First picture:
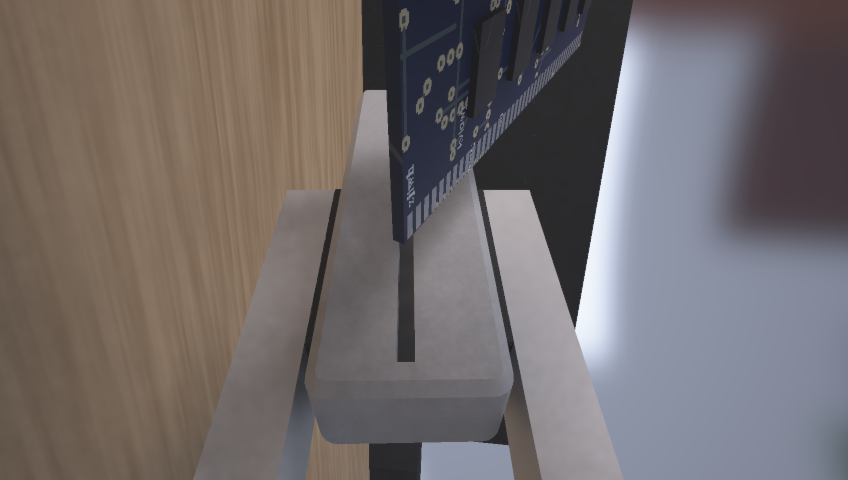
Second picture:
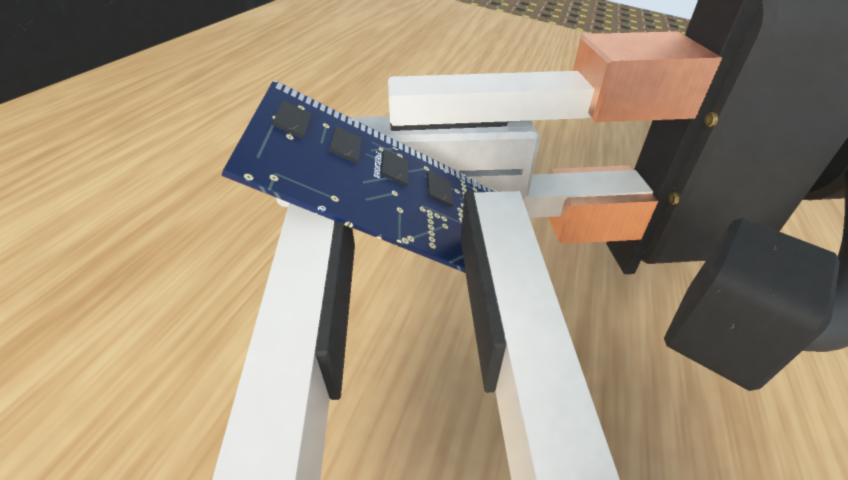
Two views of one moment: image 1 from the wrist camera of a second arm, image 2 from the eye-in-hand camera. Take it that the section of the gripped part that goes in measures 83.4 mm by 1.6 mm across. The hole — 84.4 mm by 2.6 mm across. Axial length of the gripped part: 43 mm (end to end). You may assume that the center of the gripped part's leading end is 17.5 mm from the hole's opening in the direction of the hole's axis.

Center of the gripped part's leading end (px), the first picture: (517, 110)
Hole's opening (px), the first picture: (406, 184)
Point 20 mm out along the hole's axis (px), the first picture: (405, 94)
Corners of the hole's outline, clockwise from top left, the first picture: (402, 99), (411, 99), (415, 355), (396, 355)
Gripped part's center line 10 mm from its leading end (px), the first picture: (527, 55)
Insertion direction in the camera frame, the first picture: [-0.02, 0.74, 0.67]
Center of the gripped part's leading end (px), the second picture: (410, 149)
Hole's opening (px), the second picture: (406, 175)
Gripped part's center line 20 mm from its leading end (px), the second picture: (411, 188)
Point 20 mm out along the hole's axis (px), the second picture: (408, 209)
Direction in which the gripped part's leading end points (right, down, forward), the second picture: [-0.04, -0.67, 0.75]
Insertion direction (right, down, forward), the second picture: [-0.05, -0.66, 0.75]
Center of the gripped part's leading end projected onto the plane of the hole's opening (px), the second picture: (408, 122)
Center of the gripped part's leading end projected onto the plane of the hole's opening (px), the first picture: (504, 188)

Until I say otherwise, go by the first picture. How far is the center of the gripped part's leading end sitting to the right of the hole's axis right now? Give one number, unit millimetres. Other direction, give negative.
+20.6

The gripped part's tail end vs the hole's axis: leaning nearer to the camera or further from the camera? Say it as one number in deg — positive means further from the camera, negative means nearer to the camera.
+1

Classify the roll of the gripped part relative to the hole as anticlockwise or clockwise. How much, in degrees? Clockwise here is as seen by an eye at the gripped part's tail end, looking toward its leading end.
31 degrees clockwise

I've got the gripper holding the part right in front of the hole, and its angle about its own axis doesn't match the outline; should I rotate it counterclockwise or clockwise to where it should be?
Rotate it 31° counterclockwise.

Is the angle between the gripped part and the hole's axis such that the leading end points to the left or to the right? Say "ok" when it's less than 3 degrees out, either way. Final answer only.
ok

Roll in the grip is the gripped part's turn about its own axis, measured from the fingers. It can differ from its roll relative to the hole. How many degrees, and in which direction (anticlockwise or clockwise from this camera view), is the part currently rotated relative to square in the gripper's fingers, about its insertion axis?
31°, clockwise

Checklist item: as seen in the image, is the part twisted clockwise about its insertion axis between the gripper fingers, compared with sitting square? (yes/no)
Yes
